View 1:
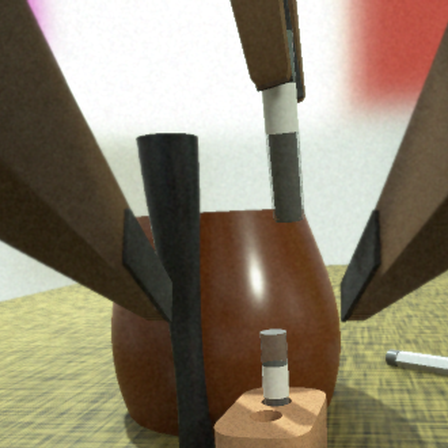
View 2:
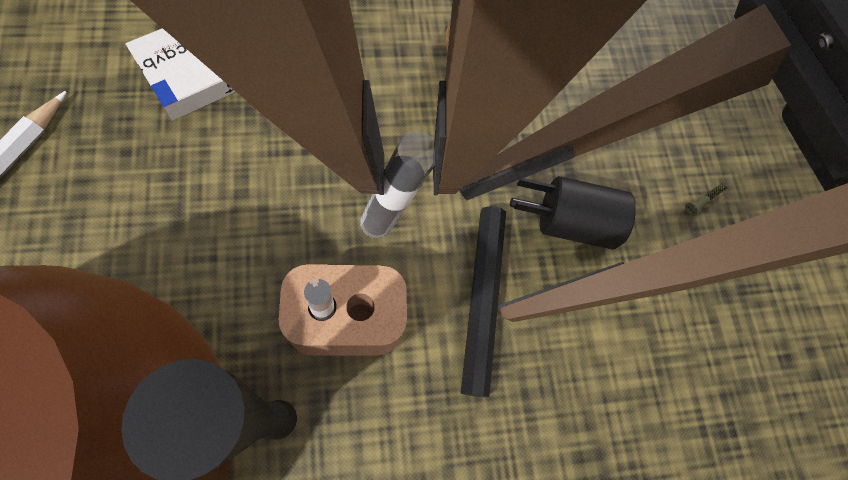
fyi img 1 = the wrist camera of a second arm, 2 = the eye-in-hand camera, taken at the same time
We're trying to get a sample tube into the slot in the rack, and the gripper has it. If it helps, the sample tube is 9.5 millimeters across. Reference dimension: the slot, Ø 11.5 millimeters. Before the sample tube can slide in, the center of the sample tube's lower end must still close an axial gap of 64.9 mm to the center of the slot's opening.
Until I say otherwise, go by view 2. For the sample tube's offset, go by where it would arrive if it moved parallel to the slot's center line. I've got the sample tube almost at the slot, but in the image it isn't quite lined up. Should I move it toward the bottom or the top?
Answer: bottom

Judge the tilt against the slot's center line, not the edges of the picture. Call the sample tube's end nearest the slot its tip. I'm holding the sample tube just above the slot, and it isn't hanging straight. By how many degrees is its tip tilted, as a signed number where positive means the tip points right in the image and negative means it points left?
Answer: -10°

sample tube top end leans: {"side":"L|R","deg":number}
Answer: {"side":"R","deg":10}
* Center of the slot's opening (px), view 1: (266, 415)
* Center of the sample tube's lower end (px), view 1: (289, 220)
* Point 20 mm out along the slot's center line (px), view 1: (262, 360)
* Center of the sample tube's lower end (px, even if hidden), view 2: (375, 224)
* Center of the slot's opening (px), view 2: (360, 307)
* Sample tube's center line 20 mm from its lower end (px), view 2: (390, 199)
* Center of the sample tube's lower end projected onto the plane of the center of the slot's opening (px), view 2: (370, 279)
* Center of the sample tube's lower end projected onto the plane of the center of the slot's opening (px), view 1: (297, 421)

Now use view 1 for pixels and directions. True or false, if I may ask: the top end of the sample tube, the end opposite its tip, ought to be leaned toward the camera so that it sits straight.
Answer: False

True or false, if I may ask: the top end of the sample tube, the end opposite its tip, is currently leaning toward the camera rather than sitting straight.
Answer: True
